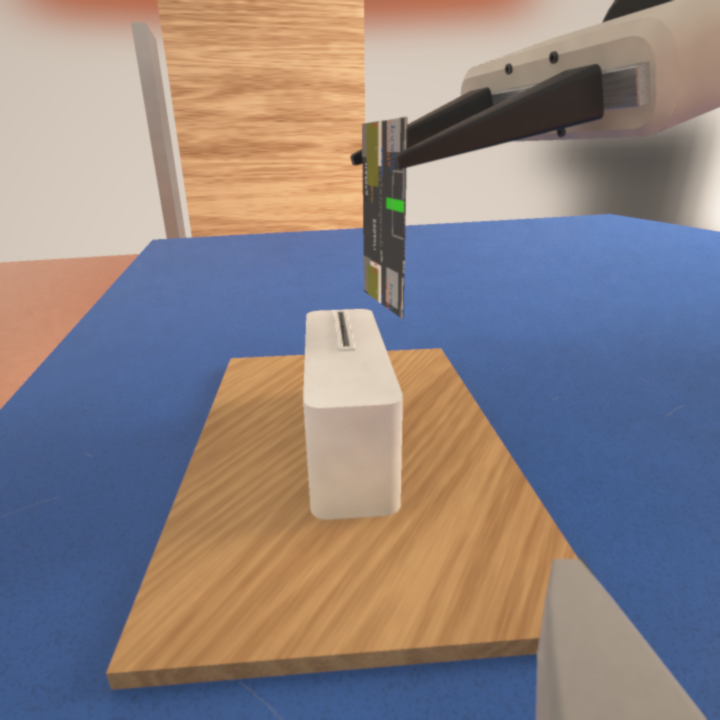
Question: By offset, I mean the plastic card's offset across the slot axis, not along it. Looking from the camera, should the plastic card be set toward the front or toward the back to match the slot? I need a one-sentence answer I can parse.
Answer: It should be set toward the front.
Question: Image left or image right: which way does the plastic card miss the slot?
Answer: Image right
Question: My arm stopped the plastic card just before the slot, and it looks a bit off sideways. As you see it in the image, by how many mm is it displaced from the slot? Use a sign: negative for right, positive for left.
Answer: -20.3 mm
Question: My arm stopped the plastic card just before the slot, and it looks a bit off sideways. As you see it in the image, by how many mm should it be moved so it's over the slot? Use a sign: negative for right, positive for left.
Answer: +20.3 mm
